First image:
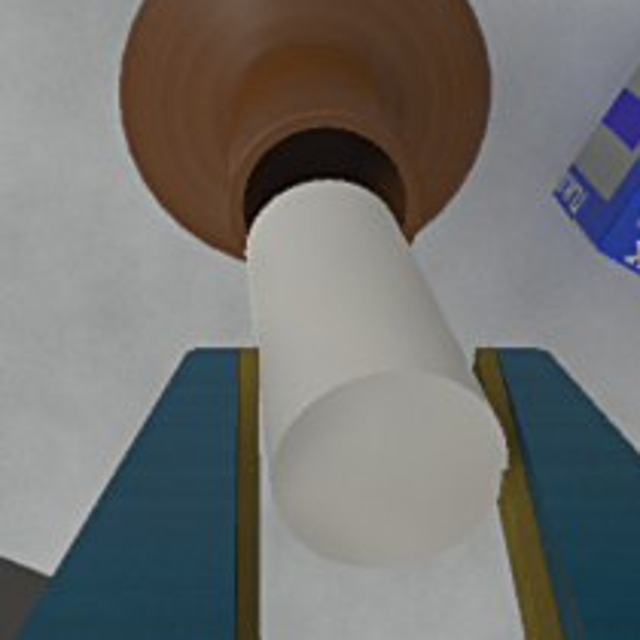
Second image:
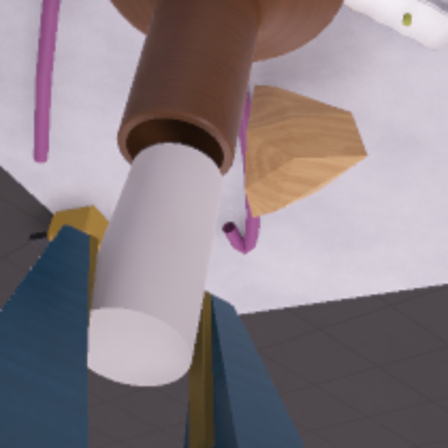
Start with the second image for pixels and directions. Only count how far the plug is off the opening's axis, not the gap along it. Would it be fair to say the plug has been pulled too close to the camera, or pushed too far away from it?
pulled
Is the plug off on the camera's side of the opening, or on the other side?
the camera's side
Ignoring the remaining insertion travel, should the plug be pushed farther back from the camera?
Yes.
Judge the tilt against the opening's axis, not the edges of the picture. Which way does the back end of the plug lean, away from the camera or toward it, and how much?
Toward the camera, 9 degrees.
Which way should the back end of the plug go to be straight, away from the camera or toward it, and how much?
Away from the camera, 9 degrees.
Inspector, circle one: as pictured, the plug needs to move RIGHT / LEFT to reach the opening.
Left
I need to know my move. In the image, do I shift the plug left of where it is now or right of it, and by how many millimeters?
Left of it, 1.6 mm
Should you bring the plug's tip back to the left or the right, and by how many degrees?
The left, 2°
